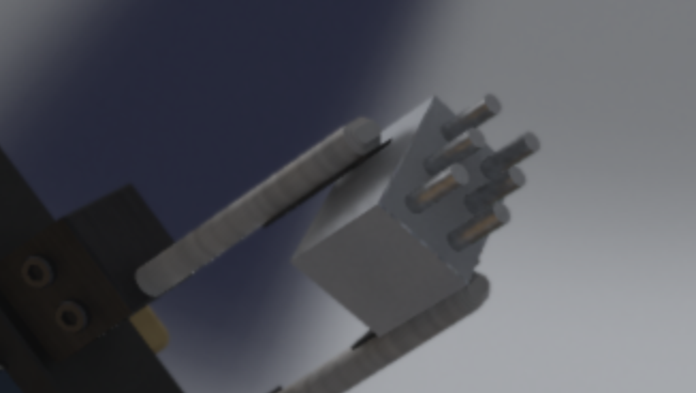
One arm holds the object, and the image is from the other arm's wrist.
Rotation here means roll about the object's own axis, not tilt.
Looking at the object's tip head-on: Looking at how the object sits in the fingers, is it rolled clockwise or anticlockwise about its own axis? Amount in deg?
18.8° anticlockwise

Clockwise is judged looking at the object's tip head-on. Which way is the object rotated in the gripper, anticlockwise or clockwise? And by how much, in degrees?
18.8° anticlockwise

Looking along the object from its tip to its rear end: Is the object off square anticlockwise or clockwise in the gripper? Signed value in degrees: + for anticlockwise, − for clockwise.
18.8
